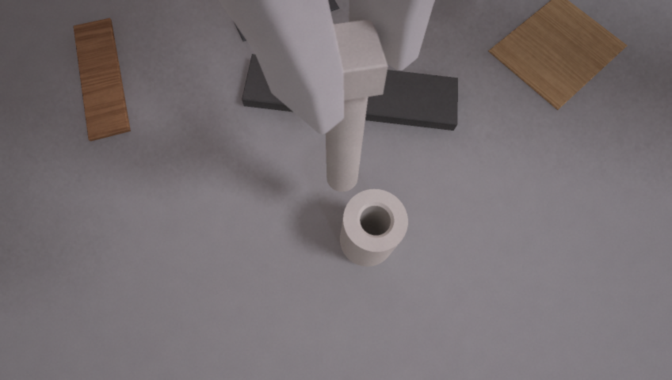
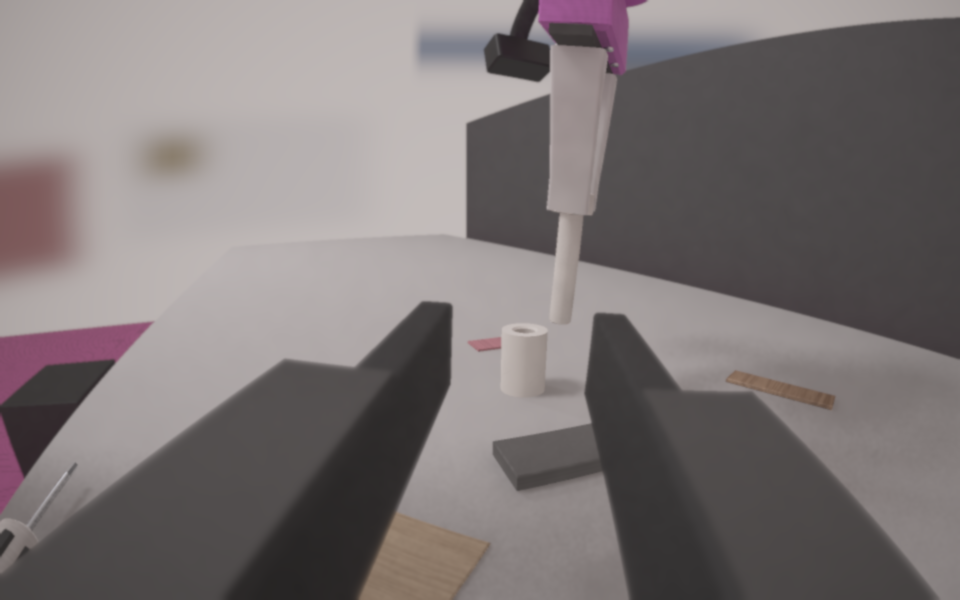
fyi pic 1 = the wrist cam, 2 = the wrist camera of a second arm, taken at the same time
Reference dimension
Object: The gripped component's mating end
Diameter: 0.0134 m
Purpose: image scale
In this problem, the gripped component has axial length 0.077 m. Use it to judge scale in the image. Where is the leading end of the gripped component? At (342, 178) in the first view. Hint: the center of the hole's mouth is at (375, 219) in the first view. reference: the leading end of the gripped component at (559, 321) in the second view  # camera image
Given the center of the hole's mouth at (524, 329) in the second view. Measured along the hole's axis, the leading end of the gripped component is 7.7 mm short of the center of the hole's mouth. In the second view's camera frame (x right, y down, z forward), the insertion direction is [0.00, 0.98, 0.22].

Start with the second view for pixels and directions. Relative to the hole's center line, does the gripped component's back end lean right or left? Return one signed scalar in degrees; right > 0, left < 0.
4

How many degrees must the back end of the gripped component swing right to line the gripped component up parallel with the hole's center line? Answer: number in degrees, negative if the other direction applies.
-4

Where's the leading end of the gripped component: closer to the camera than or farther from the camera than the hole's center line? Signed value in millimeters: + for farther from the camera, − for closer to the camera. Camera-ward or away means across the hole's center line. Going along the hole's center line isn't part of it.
-6

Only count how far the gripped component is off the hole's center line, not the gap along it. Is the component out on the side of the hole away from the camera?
No

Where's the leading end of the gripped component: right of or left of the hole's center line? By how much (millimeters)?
21 mm right

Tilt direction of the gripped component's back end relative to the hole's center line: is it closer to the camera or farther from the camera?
Closer

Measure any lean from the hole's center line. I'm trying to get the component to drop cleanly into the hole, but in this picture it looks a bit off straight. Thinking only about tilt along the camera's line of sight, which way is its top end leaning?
Toward the camera
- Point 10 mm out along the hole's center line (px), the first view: (378, 213)
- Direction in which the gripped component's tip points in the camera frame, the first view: [-0.02, 0.43, 0.90]
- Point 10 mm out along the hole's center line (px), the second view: (525, 313)
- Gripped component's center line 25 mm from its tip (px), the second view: (564, 281)
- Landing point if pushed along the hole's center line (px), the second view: (559, 333)
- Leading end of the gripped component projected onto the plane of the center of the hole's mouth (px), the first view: (341, 184)
